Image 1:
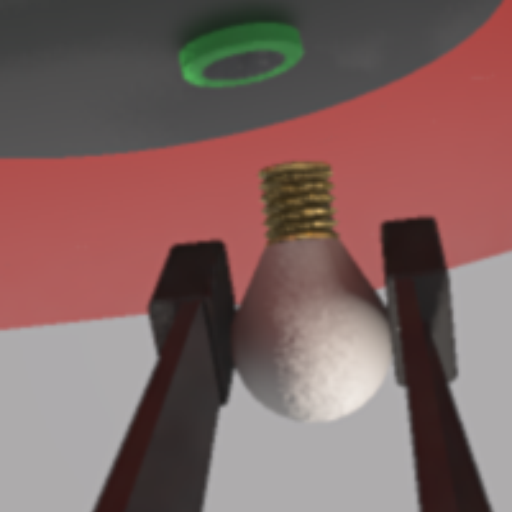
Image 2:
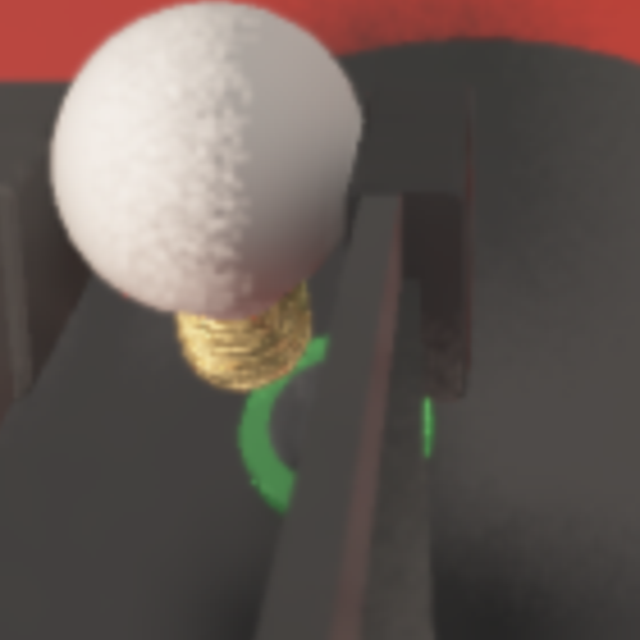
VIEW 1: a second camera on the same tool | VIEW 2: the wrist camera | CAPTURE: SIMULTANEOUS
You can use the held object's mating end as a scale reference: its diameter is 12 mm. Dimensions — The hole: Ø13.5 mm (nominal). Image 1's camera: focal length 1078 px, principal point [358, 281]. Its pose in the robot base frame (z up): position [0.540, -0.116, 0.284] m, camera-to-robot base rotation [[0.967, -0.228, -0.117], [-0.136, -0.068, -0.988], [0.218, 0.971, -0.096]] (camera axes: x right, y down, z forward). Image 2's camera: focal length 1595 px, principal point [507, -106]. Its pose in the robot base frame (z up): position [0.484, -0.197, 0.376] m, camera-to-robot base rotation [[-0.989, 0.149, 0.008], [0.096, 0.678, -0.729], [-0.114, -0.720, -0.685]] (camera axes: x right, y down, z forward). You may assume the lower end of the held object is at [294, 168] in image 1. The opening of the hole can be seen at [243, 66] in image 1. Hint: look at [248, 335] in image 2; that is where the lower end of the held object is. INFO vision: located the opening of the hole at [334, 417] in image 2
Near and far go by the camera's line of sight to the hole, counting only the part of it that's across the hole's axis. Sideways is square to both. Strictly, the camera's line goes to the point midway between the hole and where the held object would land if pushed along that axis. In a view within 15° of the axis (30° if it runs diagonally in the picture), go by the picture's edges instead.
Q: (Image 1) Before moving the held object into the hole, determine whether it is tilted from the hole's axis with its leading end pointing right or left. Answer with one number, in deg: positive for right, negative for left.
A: 6
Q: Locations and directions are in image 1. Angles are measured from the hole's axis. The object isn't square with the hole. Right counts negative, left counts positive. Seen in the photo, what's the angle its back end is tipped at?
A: 6°
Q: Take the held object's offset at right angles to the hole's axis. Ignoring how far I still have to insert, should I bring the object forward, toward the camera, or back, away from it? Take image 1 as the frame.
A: I should bring it back.
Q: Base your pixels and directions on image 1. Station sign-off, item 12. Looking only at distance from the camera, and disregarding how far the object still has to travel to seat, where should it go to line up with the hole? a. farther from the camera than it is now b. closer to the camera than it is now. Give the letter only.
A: a
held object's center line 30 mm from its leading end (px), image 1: [314, 360]
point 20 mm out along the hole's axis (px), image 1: [270, 187]
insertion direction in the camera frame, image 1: [-0.22, -0.97, 0.10]
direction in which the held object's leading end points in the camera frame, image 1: [-0.11, -0.99, 0.08]
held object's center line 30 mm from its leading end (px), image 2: [206, 131]
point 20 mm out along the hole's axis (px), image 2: [293, 309]
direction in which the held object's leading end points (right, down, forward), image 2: [0.00, 0.73, 0.68]
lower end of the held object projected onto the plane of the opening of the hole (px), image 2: [289, 431]
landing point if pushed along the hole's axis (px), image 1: [270, 57]
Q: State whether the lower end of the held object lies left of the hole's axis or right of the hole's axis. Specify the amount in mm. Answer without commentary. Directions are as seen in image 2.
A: left, 5 mm
